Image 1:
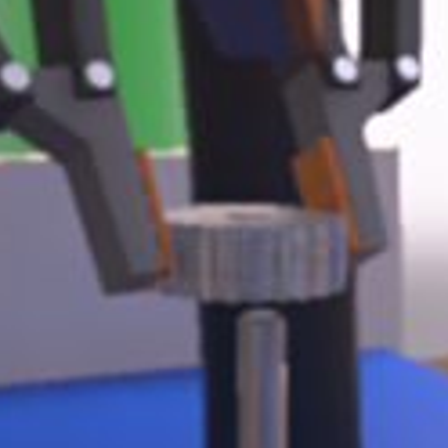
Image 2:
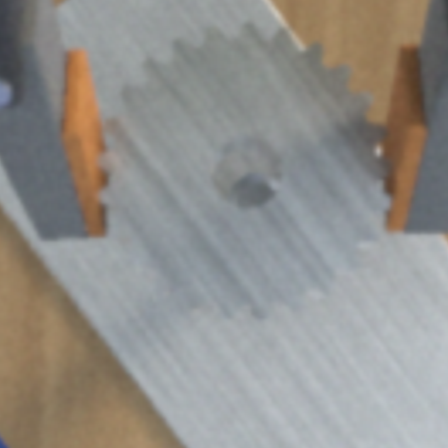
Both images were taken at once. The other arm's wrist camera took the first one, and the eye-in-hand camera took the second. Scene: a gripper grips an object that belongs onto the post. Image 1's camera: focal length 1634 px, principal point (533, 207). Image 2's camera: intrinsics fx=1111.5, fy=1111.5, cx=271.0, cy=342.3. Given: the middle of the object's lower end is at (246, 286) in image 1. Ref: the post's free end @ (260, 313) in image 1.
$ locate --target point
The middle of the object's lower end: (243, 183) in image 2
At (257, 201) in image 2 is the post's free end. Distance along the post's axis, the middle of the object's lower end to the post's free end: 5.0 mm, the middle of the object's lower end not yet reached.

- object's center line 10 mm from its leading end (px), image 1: (246, 231)
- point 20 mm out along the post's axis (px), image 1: (258, 204)
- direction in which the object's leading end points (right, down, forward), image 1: [-0.03, 0.99, 0.10]
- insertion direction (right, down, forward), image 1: [0.00, 0.99, 0.11]
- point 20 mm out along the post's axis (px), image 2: (258, 185)
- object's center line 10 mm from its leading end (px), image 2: (245, 175)
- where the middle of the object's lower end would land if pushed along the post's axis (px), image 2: (243, 187)
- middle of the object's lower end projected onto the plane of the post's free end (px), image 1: (246, 313)
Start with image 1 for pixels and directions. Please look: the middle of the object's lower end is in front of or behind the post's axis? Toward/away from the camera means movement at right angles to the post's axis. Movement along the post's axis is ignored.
behind
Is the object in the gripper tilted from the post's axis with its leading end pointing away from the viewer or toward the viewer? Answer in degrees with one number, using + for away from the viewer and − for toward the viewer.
-1
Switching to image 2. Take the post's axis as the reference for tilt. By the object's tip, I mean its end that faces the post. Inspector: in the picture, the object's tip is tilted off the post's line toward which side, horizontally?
Left
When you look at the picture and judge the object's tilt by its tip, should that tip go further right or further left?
The tip should go further right.
